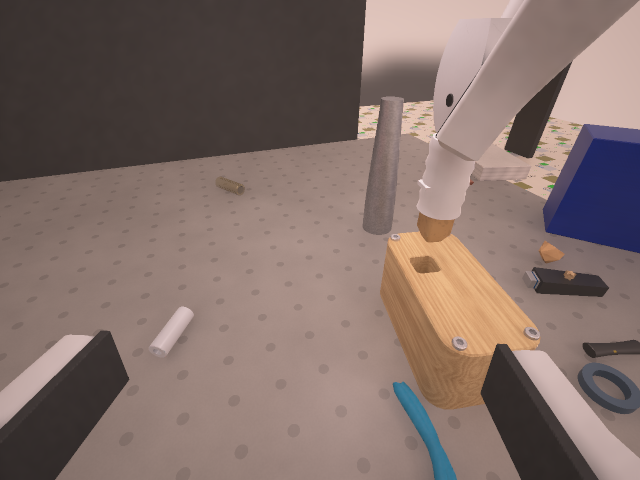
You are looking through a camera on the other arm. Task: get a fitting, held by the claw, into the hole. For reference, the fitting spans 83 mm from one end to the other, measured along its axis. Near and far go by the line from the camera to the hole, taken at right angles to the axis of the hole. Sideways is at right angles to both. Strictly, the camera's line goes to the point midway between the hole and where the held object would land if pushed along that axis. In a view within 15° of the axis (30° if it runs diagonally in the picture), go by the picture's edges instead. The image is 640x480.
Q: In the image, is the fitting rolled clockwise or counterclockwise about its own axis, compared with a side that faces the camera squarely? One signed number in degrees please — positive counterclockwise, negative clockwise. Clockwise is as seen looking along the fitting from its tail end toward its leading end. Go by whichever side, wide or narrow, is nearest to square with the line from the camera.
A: 32.0
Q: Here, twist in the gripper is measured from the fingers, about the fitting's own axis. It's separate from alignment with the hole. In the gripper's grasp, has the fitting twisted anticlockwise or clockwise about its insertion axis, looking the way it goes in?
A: Anticlockwise
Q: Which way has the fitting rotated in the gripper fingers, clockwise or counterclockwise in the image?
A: Counterclockwise
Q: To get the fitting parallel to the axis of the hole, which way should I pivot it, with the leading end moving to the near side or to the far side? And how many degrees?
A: 0.2° to the far side
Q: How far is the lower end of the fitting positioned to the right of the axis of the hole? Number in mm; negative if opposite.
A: 0
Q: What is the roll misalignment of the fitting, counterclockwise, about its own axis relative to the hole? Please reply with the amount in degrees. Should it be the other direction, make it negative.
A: 0.0
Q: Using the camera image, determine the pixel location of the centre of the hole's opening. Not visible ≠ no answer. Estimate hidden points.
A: x=424, y=263
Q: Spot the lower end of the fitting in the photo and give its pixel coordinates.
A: x=431, y=237
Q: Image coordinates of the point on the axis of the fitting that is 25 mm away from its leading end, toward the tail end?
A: x=443, y=188
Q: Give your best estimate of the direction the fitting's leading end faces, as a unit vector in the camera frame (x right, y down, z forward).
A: [0.00, 0.81, 0.58]
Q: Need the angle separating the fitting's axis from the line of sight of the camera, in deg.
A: 57.9
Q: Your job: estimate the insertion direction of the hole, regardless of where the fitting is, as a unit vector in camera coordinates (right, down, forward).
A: [0.00, 0.81, 0.58]
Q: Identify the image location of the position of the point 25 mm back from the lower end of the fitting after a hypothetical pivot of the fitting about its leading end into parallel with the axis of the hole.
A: x=443, y=188
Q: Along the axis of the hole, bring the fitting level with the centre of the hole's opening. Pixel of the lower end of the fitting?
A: x=424, y=263
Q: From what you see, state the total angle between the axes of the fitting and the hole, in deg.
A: 0.3
